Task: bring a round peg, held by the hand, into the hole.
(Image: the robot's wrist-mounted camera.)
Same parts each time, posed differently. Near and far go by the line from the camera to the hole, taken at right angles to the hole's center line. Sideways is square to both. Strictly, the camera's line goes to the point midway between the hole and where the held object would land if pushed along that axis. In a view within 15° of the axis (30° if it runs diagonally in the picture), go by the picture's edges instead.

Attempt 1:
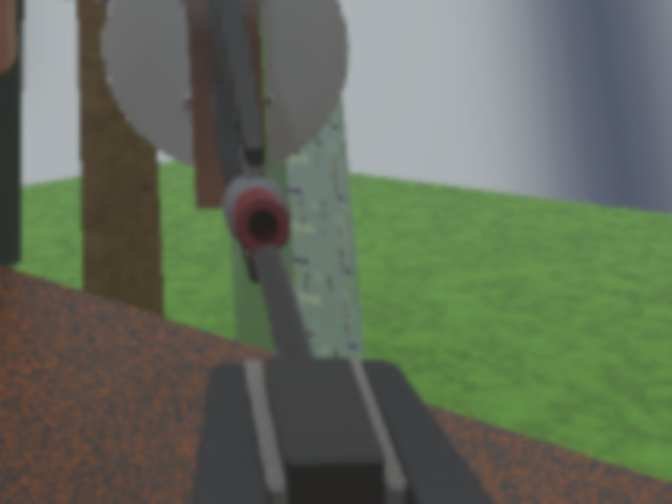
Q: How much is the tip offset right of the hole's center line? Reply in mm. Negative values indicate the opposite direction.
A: +0.1

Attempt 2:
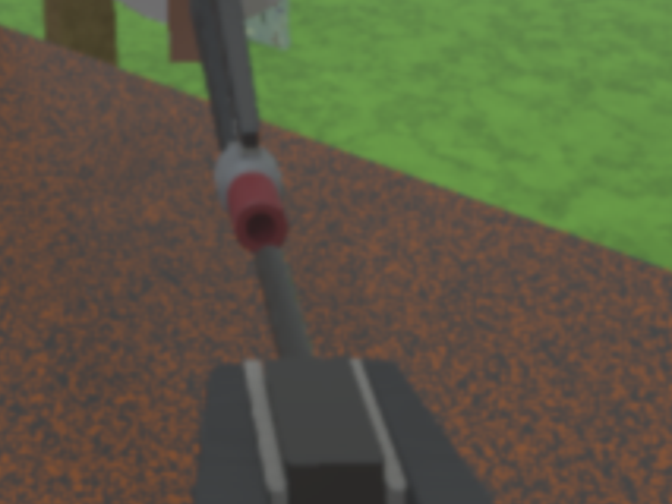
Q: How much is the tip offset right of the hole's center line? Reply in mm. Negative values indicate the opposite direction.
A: 0.0

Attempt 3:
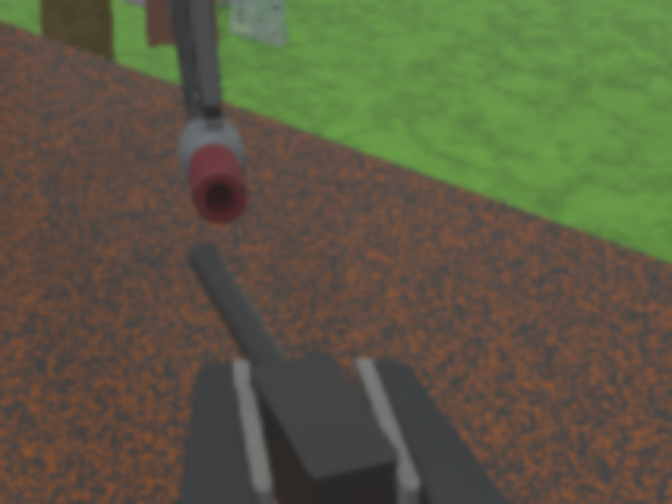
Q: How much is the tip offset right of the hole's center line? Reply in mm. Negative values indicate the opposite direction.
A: -4.5

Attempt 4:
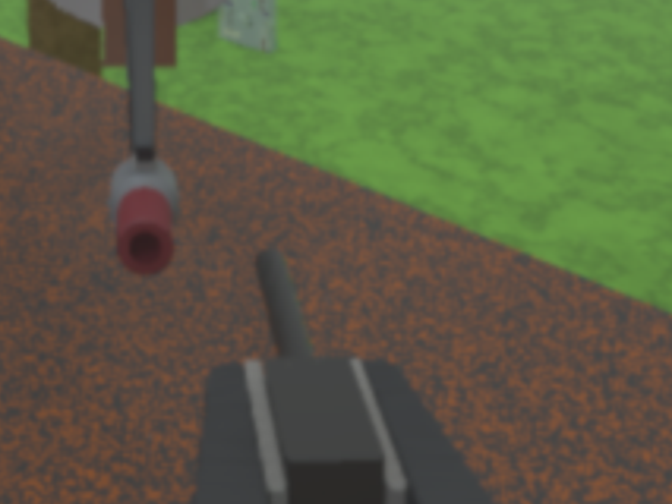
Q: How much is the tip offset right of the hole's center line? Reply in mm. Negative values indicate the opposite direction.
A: +20.7

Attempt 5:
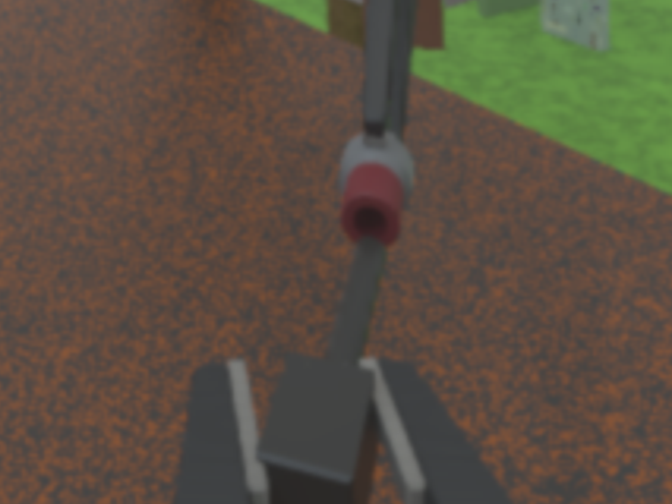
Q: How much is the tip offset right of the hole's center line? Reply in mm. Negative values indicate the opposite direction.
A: +0.7

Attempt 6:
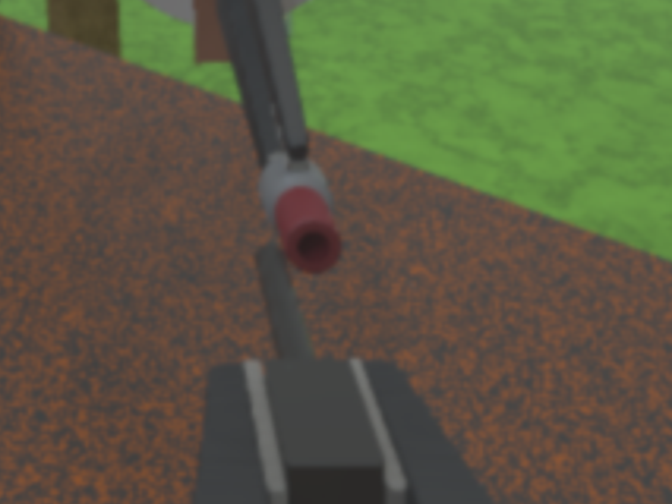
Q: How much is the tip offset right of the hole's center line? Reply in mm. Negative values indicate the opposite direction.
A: -7.8

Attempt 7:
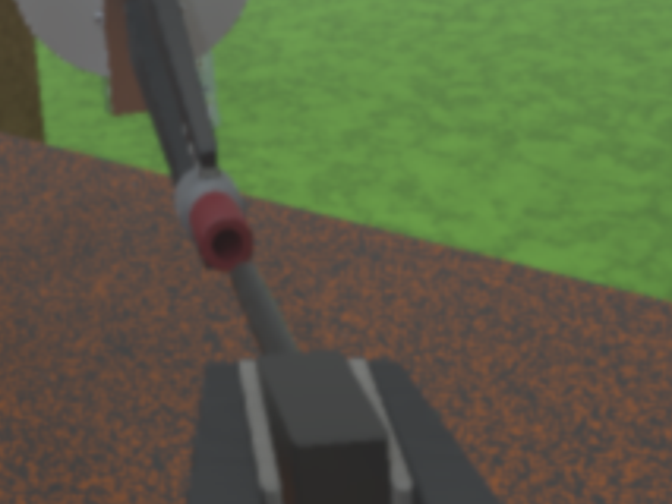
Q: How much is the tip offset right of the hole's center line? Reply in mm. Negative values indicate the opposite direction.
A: +0.4

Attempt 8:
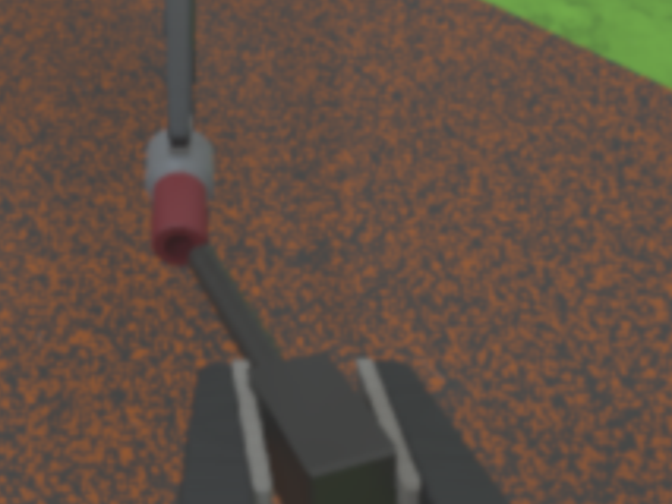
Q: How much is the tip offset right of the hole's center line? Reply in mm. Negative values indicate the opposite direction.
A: +3.8
